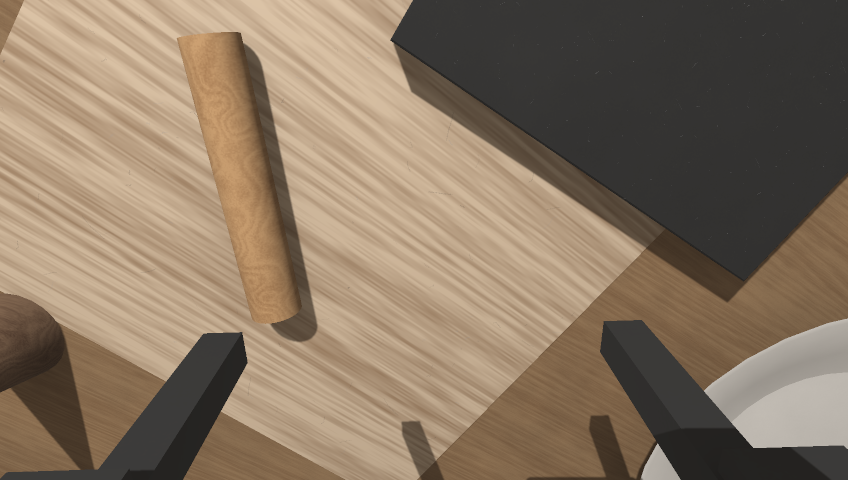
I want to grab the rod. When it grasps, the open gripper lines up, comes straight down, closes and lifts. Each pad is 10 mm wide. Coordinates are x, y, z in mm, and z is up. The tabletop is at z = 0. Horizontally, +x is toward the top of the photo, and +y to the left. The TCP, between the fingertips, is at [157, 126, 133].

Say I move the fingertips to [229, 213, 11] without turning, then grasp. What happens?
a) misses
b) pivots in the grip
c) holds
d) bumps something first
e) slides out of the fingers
c
